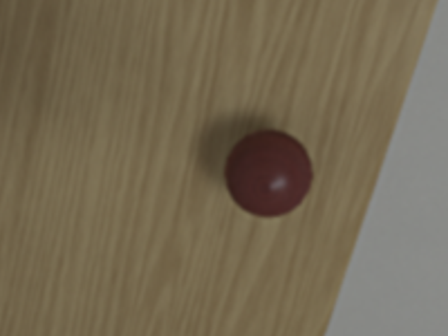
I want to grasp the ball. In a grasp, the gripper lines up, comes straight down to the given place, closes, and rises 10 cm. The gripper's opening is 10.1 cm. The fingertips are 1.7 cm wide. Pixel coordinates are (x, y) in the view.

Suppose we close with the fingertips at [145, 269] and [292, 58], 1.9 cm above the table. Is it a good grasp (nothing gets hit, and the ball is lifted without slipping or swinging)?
No
